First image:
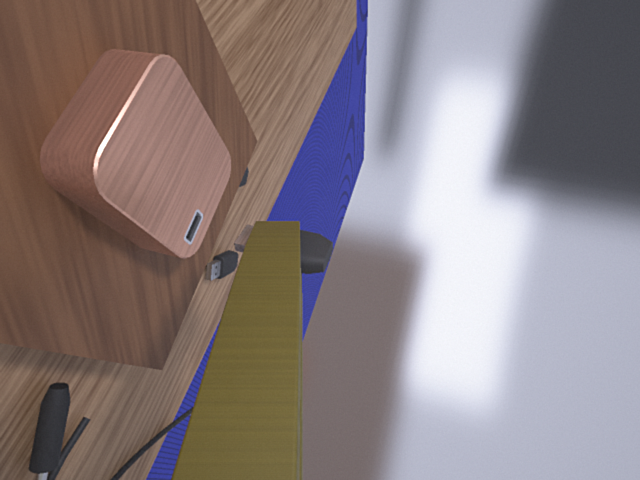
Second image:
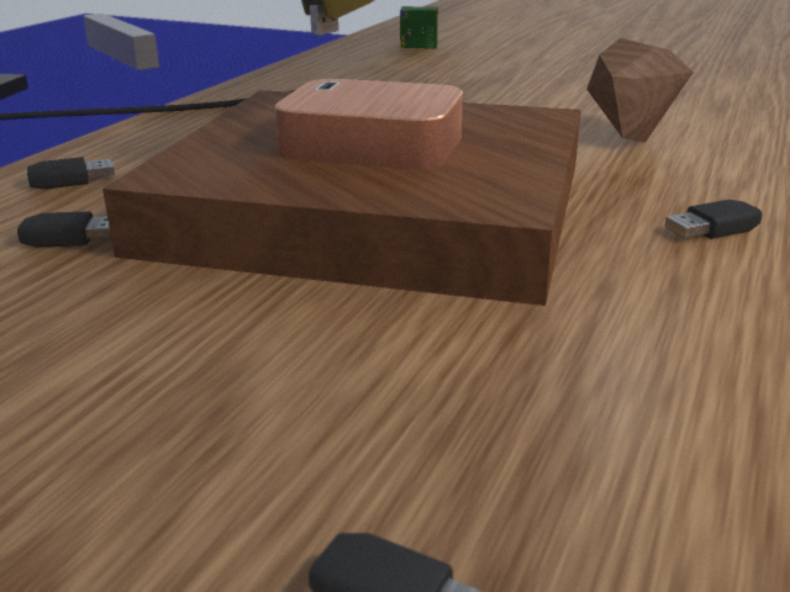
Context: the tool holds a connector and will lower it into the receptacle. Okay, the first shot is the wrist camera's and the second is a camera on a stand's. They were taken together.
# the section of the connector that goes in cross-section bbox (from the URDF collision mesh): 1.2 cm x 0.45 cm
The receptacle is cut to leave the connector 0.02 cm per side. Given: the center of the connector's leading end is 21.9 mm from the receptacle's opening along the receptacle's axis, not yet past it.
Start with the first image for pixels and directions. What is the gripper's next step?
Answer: Twist the connector 25° counterclockwise, as seen from its back end. Then slide it straight in.
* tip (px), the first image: (241, 237)
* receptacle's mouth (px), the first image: (193, 226)
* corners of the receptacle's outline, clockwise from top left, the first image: (197, 211), (201, 216), (190, 242), (185, 237)
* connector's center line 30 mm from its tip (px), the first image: (311, 253)
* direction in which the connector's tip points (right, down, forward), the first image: [-0.95, -0.21, 0.22]
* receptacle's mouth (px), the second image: (327, 85)
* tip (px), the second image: (325, 32)
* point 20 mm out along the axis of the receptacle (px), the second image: (325, 37)
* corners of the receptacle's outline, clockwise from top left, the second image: (317, 89), (326, 82), (337, 82), (328, 89)
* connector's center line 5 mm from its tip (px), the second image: (324, 20)
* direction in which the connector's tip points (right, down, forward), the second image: [0.01, 0.89, 0.46]
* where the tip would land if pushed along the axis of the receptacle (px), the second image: (327, 86)
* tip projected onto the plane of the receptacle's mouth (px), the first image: (193, 226)
